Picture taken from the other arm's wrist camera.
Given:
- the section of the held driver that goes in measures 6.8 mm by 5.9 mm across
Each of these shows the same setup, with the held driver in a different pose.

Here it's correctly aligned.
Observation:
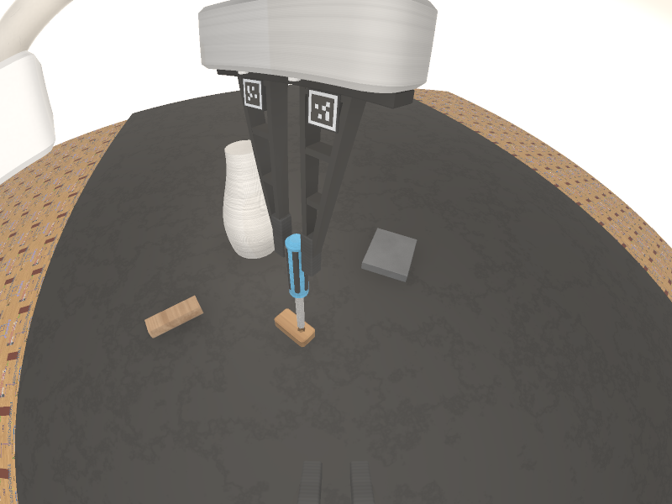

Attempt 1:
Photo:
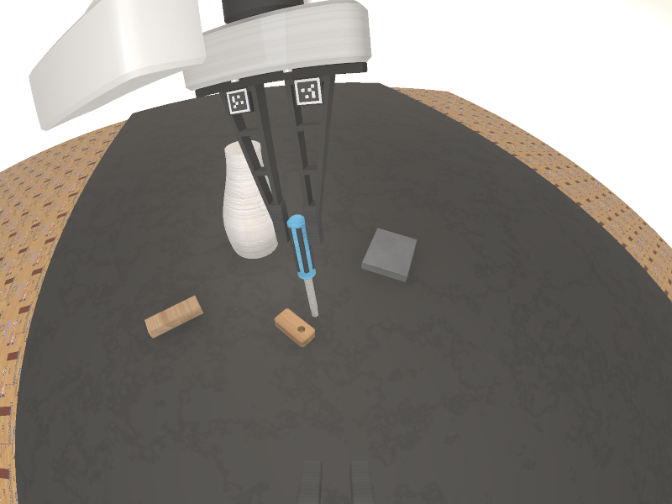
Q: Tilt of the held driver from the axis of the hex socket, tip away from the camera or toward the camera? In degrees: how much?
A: Toward, 9 degrees
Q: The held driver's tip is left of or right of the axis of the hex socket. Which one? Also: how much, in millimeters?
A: Right, 13.4 mm
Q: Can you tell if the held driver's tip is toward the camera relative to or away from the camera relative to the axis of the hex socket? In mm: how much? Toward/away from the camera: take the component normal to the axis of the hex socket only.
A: Away, 14.8 mm
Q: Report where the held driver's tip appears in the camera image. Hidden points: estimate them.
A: [315, 314]
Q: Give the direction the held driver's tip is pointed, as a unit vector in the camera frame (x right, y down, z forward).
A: [0.09, 0.81, 0.59]

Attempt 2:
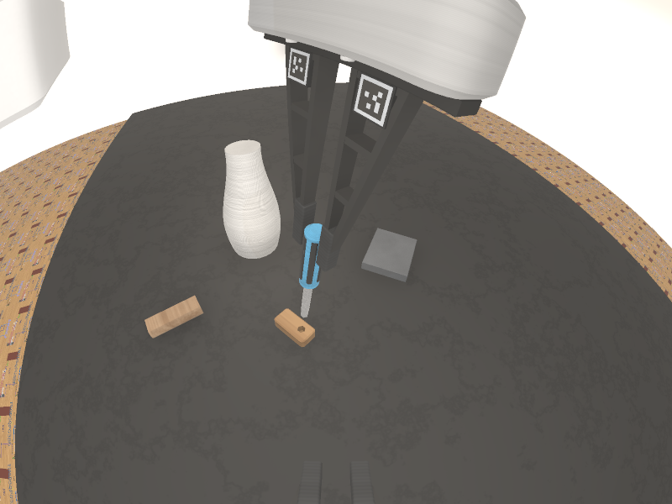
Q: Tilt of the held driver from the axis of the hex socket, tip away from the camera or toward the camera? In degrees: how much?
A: Away, 5 degrees
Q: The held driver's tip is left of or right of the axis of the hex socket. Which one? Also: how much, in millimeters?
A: Right, 3.3 mm
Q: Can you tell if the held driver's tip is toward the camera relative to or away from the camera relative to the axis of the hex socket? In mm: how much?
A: Away, 2.8 mm
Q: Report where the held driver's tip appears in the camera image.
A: [304, 314]
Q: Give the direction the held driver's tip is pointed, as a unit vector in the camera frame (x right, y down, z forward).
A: [-0.16, 0.65, 0.74]

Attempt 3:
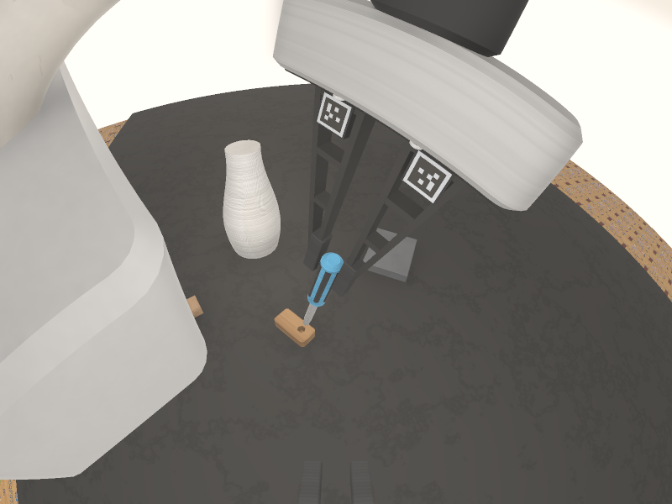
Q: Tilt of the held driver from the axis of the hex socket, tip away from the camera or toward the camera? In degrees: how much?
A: Away, 11 degrees
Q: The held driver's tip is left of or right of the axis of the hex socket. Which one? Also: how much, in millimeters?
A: Right, 4.6 mm
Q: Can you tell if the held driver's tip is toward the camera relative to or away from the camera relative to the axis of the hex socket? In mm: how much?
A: Away, 5.0 mm
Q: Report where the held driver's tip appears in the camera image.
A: [306, 322]
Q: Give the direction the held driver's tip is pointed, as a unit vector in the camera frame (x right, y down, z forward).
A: [-0.25, 0.58, 0.78]
